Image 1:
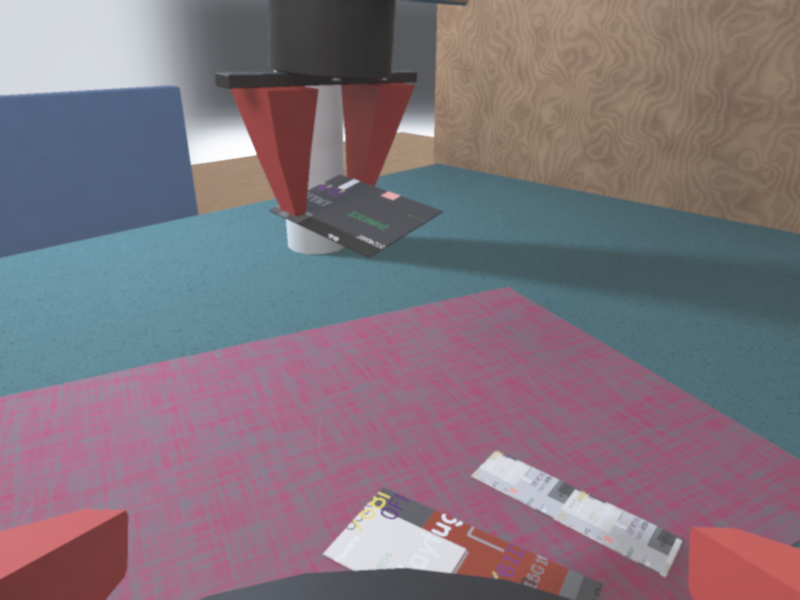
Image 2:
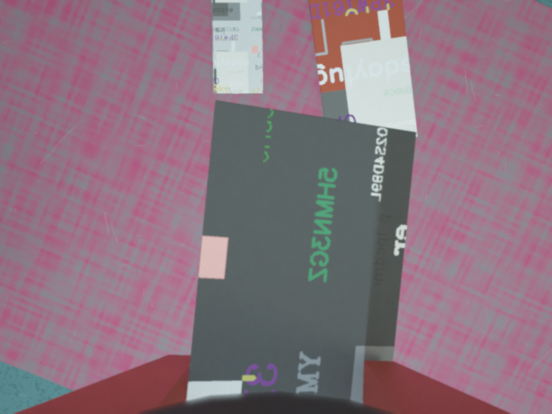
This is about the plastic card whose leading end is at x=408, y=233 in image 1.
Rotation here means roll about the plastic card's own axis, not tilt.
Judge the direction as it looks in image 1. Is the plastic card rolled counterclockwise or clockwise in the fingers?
Counterclockwise

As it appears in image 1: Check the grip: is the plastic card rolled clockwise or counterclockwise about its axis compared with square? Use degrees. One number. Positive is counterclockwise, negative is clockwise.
15.6
